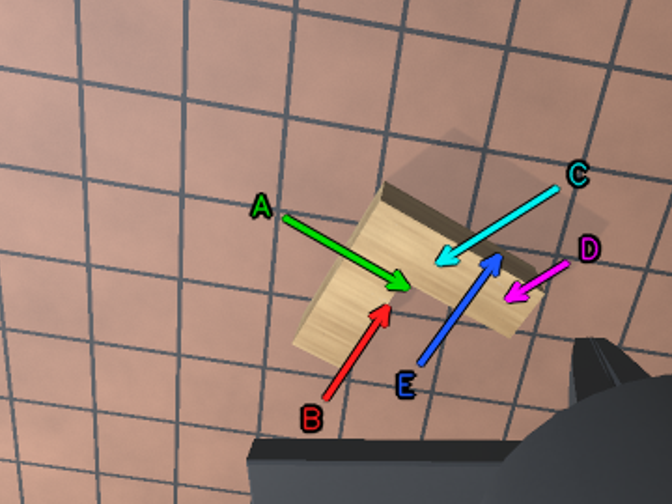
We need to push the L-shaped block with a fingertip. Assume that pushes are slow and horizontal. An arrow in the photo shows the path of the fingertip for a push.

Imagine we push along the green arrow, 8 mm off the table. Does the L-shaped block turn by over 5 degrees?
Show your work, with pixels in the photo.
The push goes from (285, 218) to (405, 287).
In the photo, it goes mostly right.
The center of mass is at (407, 275). Projected to the push's height, it's at (408, 269).
The push's line passes below the center of mass.
Pushing right, below the center of mass, turns it counterclockwise.
Answer: Yes.
